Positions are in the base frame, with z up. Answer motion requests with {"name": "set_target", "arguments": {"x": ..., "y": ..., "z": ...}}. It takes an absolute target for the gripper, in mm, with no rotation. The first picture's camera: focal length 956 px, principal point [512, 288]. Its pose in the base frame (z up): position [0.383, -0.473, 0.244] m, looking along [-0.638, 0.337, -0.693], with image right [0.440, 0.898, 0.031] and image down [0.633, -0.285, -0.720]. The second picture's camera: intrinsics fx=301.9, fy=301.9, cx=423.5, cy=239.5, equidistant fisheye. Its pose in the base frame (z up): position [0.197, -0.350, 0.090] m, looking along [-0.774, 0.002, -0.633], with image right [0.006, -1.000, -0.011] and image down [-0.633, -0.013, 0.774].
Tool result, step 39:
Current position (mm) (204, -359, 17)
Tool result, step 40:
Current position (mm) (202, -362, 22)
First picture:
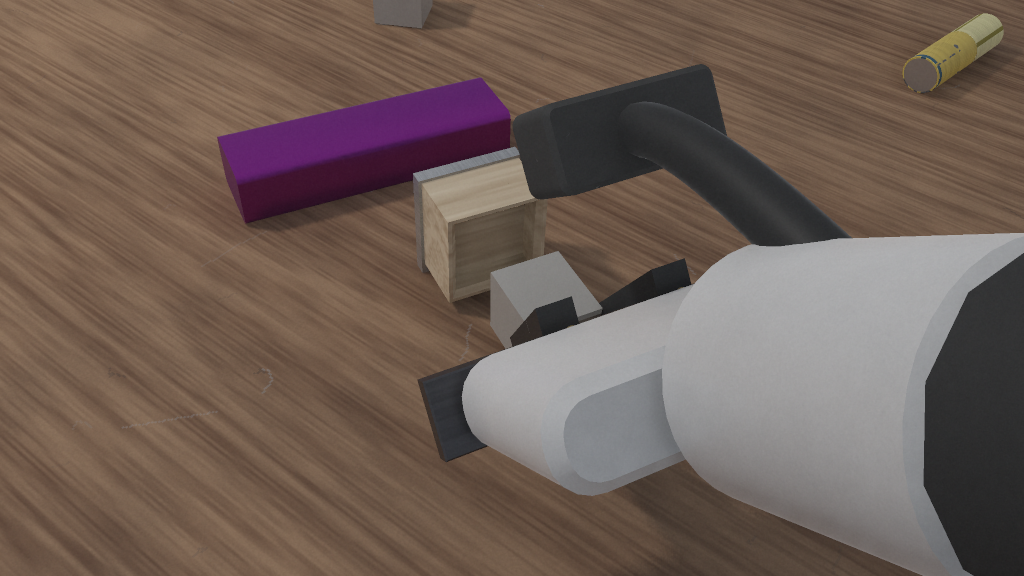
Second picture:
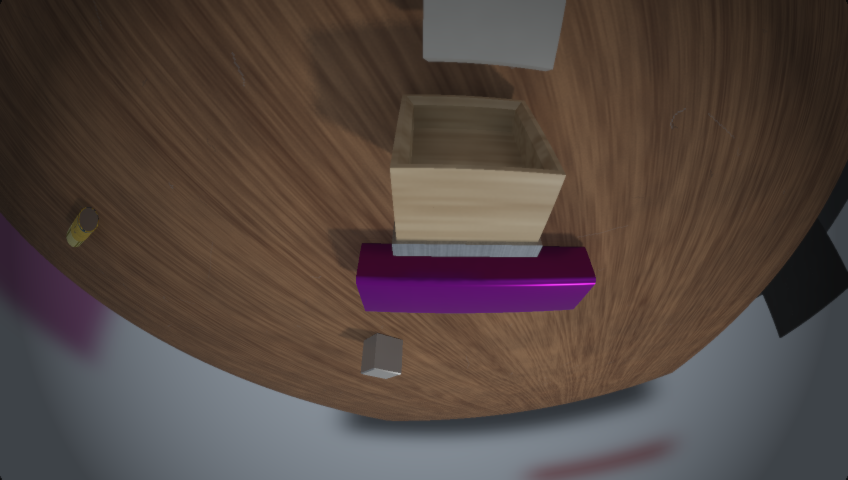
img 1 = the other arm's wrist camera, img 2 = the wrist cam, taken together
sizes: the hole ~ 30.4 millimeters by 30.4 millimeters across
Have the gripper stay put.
{"name": "set_target", "arguments": {"x": 202, "y": -362, "z": 22}}
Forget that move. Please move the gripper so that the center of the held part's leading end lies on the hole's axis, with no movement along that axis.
{"name": "set_target", "arguments": {"x": 202, "y": -362, "z": 23}}
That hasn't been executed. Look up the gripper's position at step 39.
(204, -359, 17)
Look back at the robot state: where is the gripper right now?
(202, -362, 22)
